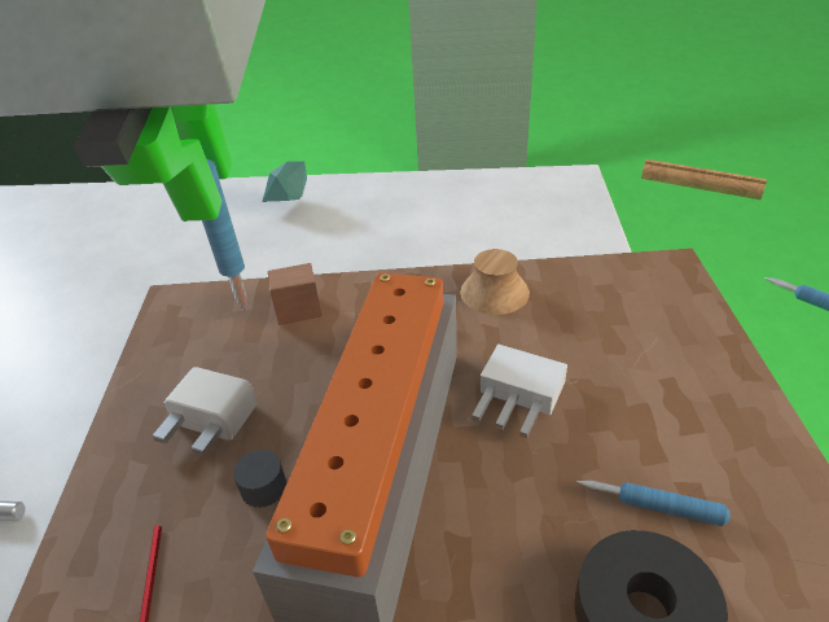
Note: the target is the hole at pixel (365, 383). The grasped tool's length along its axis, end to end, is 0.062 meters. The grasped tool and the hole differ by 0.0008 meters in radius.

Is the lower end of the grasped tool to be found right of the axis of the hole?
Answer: no
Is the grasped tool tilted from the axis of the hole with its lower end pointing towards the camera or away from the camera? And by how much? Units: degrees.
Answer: 2.6° away
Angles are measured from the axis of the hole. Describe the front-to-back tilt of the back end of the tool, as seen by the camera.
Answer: Leaning toward the camera
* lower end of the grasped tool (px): x=245, y=311
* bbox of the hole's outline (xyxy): [358, 378, 372, 388]
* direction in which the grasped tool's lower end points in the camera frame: [0.05, 0.73, 0.69]
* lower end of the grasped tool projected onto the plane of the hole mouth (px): x=268, y=389
